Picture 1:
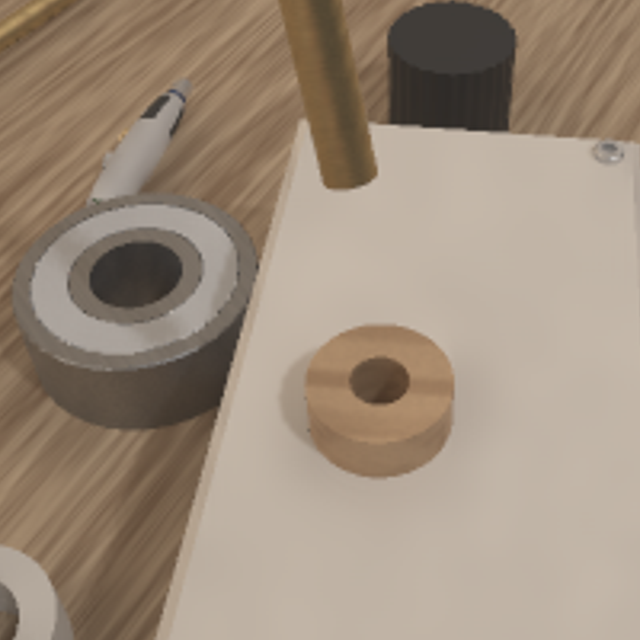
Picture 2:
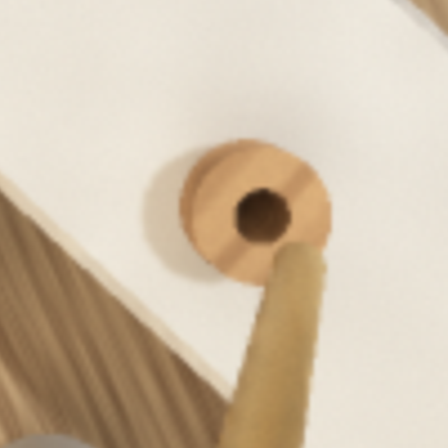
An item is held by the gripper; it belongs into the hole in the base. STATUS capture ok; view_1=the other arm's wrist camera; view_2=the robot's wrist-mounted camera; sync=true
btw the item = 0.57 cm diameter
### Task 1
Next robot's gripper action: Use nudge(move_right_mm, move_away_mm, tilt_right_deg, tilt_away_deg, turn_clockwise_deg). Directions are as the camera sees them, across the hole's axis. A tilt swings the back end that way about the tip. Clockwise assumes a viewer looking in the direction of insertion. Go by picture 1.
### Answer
nudge(2.3, -3.2, 9, -16, 0)
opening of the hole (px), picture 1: (379, 380)
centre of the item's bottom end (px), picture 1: (350, 177)
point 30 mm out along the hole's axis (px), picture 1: (374, 190)
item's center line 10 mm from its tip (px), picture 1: (329, 82)
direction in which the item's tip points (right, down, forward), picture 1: [0.17, 0.84, 0.52]
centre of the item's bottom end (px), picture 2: (299, 266)
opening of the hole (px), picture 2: (262, 216)
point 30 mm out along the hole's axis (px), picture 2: (338, 267)
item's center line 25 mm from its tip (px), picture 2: (288, 315)
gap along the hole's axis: 29.0 mm
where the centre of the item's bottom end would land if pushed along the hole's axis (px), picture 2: (231, 218)
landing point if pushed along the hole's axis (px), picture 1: (359, 360)
